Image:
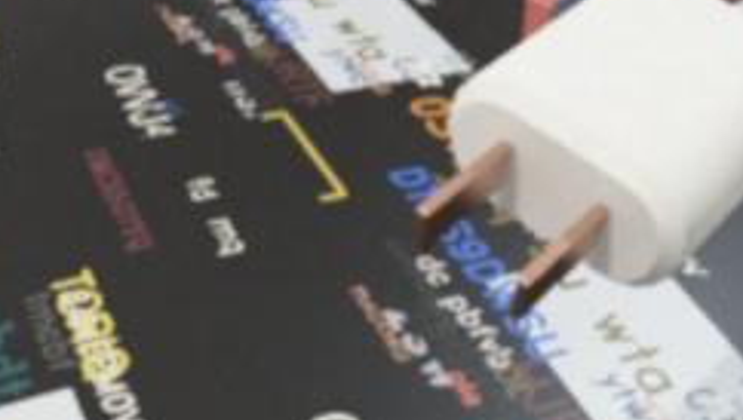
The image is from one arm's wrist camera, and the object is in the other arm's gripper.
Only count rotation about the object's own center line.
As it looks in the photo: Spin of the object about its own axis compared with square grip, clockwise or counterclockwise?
clockwise

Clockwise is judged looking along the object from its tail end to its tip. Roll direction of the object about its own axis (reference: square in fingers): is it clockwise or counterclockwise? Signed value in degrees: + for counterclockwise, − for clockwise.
9.1

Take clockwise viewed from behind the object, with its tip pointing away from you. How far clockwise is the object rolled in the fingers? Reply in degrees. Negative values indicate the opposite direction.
-9.1
